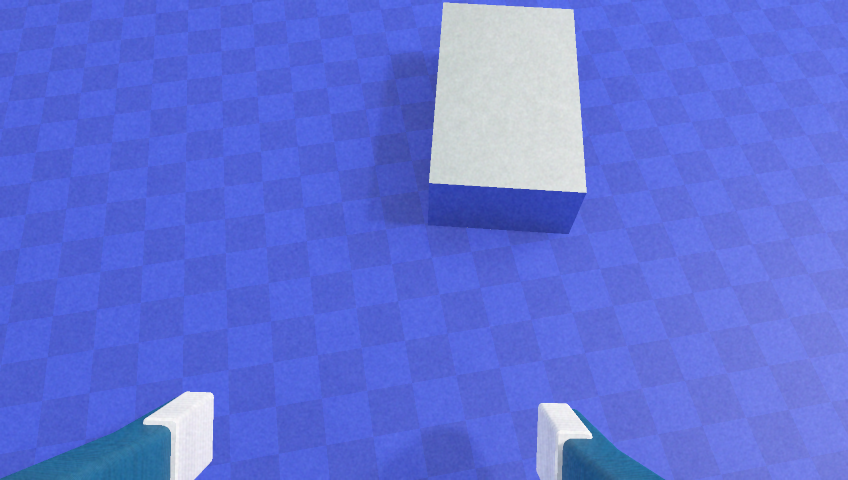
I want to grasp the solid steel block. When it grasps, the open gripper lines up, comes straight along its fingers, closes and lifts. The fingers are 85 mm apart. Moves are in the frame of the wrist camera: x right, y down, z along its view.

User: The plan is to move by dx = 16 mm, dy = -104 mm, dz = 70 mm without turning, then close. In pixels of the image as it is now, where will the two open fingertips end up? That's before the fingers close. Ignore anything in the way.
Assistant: [319, 95] and [544, 101]

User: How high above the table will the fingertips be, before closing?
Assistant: 17 mm

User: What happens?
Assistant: A finger hits the solid steel block on the way in.
